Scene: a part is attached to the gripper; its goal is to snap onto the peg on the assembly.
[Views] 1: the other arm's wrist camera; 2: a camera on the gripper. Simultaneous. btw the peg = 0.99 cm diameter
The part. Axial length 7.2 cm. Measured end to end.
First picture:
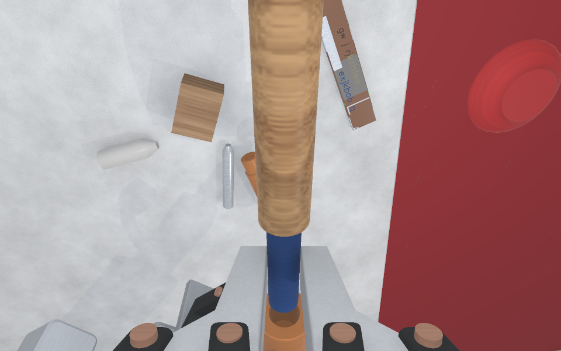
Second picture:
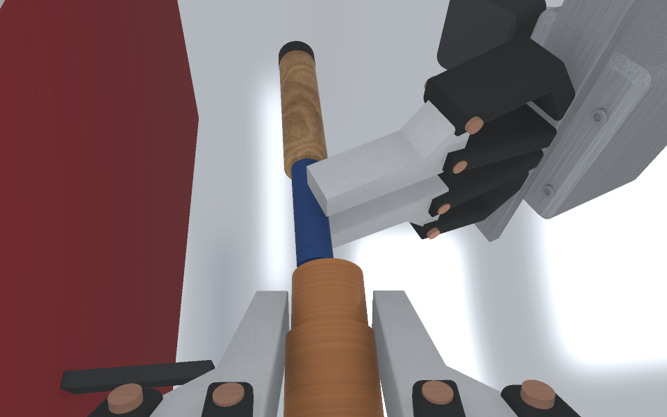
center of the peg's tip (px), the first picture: [283, 299]
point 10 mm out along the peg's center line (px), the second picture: [319, 302]
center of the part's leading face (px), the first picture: [284, 312]
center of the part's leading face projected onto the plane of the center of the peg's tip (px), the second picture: [326, 266]

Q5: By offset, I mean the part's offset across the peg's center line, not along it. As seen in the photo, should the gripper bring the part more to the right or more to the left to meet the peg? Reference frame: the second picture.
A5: It should bring it more to the left.

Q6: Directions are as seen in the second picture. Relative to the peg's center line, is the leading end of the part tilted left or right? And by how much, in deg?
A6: 3.4° right

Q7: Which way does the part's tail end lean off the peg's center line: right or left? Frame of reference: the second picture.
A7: left
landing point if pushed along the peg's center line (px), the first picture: [284, 307]
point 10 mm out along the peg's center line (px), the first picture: [283, 317]
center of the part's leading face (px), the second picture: [327, 275]
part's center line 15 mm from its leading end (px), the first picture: [283, 335]
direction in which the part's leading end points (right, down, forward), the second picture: [-0.05, -0.79, 0.61]
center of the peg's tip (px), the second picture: [315, 266]
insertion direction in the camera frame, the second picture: [-0.11, -0.79, 0.60]
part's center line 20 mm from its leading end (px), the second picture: [330, 353]
